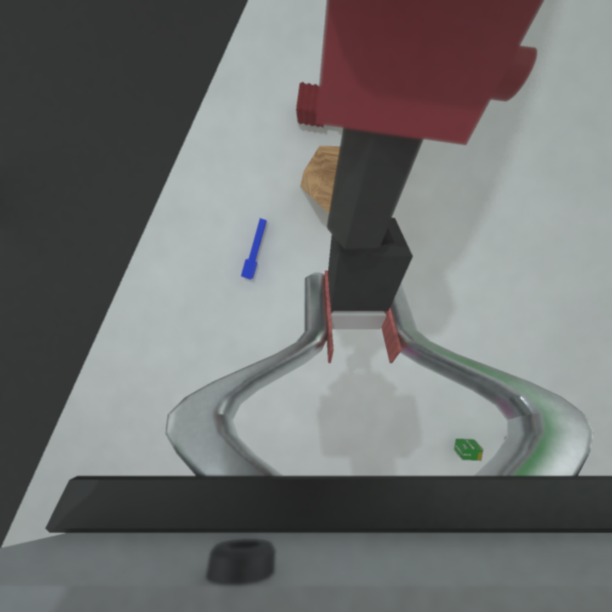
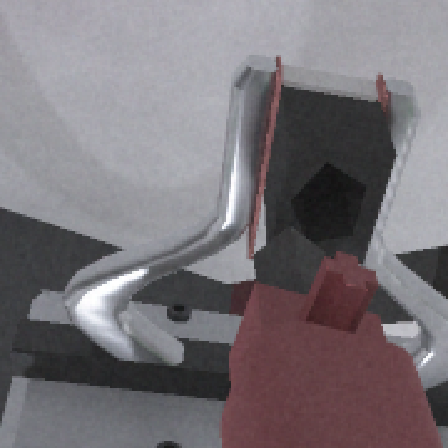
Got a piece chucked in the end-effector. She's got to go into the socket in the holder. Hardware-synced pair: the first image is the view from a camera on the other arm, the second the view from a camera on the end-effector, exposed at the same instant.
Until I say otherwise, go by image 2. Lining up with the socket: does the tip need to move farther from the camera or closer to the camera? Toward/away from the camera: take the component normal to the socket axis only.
closer
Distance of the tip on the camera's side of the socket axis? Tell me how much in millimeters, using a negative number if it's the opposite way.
-4
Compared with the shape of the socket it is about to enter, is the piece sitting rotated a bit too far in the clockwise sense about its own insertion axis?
Yes
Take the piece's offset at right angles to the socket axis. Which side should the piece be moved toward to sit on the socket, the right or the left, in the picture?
right
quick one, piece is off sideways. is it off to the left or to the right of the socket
to the left
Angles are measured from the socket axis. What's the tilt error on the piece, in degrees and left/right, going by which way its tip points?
3° left
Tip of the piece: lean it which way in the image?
Right
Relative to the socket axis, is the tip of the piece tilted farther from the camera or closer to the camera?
closer
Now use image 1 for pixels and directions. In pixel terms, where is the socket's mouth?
[369, 233]
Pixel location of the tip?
[355, 234]
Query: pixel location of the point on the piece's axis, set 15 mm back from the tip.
[388, 118]
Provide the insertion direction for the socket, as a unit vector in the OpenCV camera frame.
[0.00, 0.64, 0.77]
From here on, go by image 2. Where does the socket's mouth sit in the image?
[328, 207]
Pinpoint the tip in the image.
[287, 263]
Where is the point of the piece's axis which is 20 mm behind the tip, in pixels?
[307, 366]
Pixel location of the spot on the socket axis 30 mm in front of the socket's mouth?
[353, 354]
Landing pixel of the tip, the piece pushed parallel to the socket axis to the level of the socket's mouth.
[286, 248]
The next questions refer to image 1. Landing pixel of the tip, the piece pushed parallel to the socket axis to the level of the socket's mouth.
[351, 251]
